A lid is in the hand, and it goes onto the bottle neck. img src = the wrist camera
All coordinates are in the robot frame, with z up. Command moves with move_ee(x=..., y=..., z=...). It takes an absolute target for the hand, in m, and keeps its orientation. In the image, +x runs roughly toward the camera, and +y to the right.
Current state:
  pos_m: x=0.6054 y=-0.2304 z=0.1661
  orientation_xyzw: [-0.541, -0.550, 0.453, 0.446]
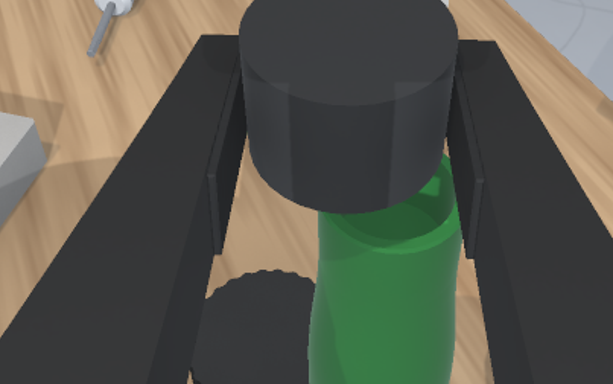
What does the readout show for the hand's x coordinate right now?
0.6054 m
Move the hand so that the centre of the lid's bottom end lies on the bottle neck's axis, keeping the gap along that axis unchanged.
move_ee(x=0.6047, y=-0.2216, z=0.1661)
